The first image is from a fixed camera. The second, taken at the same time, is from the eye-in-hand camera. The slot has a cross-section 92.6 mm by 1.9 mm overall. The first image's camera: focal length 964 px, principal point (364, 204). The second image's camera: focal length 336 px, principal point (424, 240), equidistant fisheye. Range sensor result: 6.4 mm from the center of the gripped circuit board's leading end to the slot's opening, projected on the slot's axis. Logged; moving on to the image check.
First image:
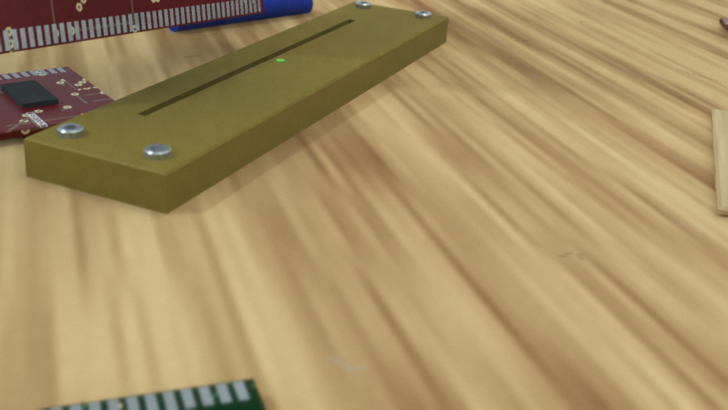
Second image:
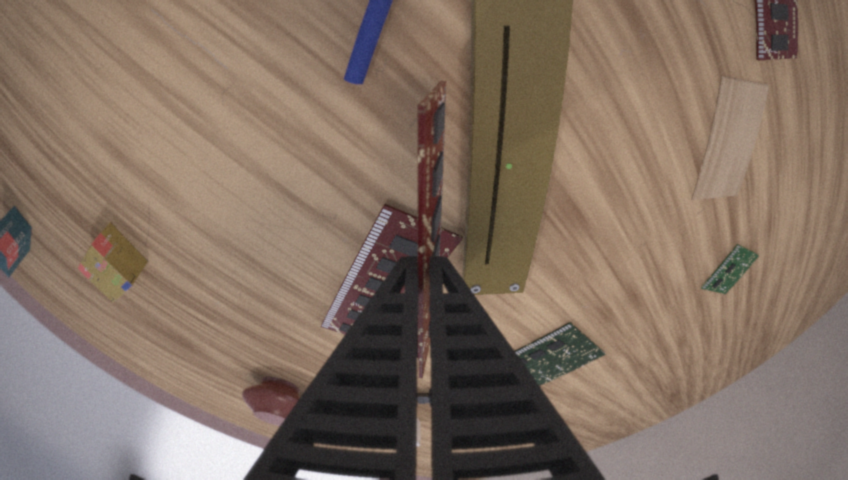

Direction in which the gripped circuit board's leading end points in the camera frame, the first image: [0.05, 0.96, 0.26]
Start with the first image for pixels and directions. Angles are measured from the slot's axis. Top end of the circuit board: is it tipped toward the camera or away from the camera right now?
away
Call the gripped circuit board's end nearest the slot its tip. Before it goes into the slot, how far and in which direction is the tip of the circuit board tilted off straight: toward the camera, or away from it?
10° toward the camera
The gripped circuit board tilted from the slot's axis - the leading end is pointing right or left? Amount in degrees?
Right, 5°
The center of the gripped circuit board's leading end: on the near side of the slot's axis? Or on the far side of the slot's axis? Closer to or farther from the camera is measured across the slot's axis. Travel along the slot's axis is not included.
Near side
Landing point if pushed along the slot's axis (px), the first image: (147, 59)
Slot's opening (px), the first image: (265, 58)
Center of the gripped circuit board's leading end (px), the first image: (146, 30)
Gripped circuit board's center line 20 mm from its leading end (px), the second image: (429, 252)
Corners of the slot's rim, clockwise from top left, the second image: (503, 31), (509, 32), (489, 260), (485, 260)
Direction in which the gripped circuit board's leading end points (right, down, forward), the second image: [0.17, -0.57, 0.80]
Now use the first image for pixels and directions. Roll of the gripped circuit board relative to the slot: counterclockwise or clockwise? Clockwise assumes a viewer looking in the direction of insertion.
Clockwise
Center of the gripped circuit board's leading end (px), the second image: (439, 217)
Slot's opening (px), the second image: (497, 165)
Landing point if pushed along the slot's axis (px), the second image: (438, 206)
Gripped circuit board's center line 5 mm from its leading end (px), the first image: (144, 7)
